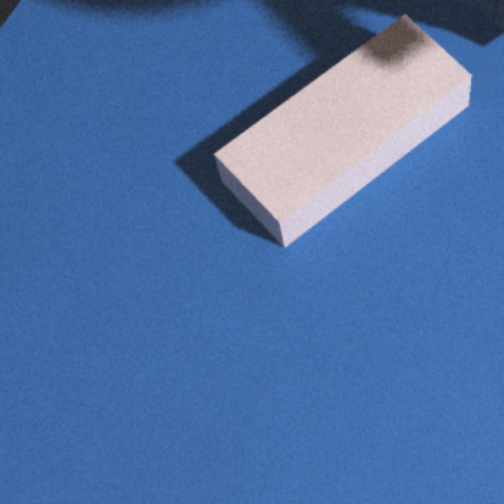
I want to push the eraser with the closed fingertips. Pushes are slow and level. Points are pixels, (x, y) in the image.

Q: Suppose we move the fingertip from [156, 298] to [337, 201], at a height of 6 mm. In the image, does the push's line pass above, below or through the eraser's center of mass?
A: Below it

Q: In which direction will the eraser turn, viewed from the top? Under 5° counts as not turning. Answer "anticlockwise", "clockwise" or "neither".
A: anticlockwise
